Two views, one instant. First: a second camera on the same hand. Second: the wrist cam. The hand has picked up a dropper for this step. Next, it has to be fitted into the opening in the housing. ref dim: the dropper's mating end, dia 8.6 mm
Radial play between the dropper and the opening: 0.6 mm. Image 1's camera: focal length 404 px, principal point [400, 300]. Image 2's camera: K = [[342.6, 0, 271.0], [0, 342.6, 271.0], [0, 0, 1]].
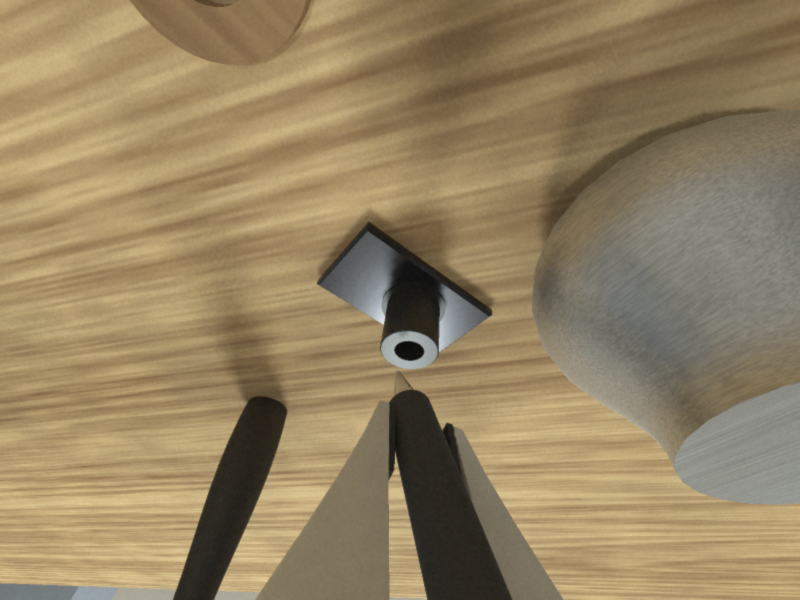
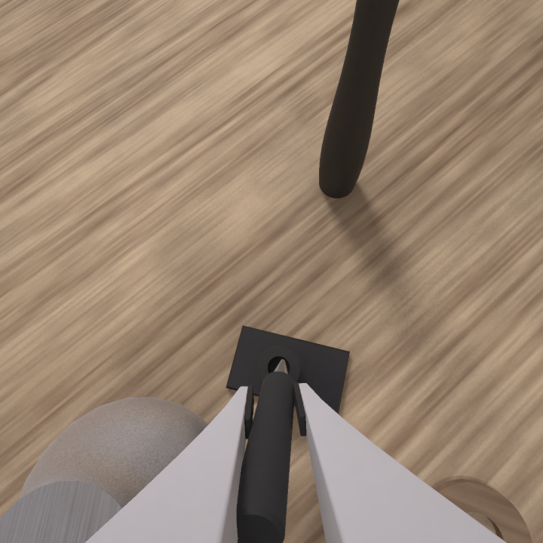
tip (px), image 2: [282, 361]
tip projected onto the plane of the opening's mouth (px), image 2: [283, 361]

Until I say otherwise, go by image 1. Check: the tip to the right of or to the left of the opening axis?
left

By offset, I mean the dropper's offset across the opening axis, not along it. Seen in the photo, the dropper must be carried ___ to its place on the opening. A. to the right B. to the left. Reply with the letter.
A
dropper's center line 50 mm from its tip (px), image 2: [269, 442]
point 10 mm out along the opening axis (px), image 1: [406, 375]
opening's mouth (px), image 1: [409, 351]
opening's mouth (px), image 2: [278, 367]
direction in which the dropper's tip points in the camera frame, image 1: [-0.15, -0.30, 0.94]
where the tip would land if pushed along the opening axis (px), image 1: [399, 353]

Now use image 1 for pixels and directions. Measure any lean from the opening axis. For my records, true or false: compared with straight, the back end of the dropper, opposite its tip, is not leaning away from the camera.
True

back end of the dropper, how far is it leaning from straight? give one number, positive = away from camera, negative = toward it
-25°

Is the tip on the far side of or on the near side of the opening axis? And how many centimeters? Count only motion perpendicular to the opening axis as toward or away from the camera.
far side, 0.2 cm

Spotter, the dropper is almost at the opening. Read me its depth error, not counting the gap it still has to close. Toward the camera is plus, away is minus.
-2 mm
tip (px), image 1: [397, 373]

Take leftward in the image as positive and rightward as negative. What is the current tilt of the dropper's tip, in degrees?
12°

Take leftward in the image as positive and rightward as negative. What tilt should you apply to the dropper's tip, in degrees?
-12°
